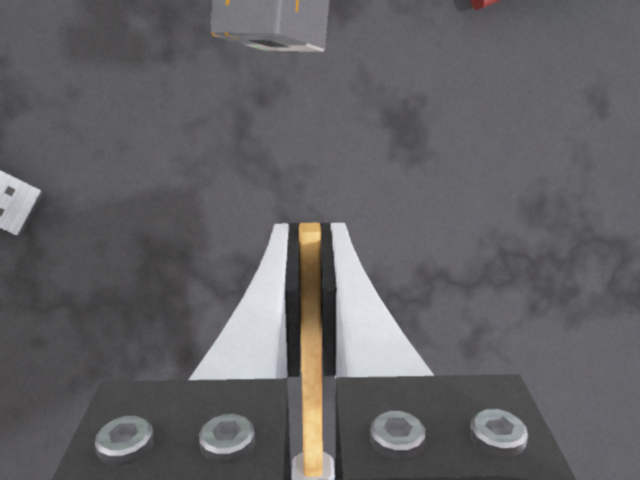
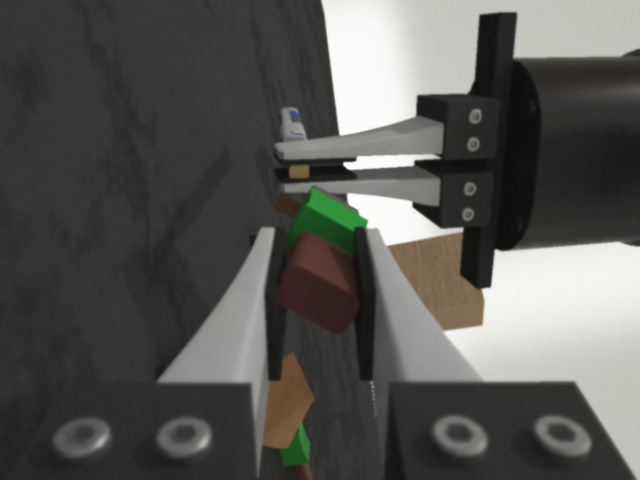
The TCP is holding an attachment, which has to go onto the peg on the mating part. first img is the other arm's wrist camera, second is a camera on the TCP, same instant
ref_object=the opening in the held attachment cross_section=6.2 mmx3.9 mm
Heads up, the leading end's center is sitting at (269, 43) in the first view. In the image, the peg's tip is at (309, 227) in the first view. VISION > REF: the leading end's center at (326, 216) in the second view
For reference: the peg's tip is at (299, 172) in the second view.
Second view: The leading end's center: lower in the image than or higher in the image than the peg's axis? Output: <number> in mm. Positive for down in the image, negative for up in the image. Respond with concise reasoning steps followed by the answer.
Leading end at (326, 216), peg at (299, 172)
Gap along the axis ≈ 28.0 mm
Pushed straight on, it lands at (318, 189)
Its miss has a component of 17.5 px down in the image
Scale that way ≈ 3.38 px/mm
Offset = 17.5 / 3.38 = 5.2 mm
=> 5.2

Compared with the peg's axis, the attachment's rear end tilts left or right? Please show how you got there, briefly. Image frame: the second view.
Leading end at (326, 216)
50 mm back along its center line: (320, 272)
If it were straight, that would be at (351, 300)
The difference has a component of 30.5 px left
At about 6.09 px/mm, that's 30.5 / 6.09 = 5.0 mm
Its rear end leans asin(5.0 / 50) = 6° that way, so its leading end points right
=> left

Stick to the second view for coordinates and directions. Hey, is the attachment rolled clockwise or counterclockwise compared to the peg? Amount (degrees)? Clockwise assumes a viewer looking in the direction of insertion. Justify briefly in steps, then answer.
Across its leading end, its midline runs from (302, 203) to (349, 229)
Matched to the peg, that would run from (299, 216) to (353, 216)
So it's rolled about 30° clockwise
=> 30° clockwise

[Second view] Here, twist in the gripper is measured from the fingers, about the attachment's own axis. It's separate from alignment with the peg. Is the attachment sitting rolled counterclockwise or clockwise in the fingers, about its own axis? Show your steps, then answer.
Across its leading end, its midline runs from (302, 203) to (349, 229)
Square in the fingers, that would run from (299, 216) to (353, 216)
So it's rolled about 29° clockwise
=> clockwise

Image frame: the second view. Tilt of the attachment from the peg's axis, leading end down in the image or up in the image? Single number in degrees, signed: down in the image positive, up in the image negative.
6

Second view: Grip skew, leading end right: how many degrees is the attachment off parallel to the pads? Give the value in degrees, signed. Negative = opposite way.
2
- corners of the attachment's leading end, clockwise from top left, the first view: (207, 34), (277, 35), (326, 52), (263, 50)
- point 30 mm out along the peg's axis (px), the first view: (307, 30)
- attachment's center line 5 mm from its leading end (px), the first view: (272, 5)
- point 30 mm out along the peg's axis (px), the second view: (304, 198)
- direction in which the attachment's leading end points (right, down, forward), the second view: [0.03, -0.22, 0.97]
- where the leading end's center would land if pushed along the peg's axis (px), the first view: (275, 237)
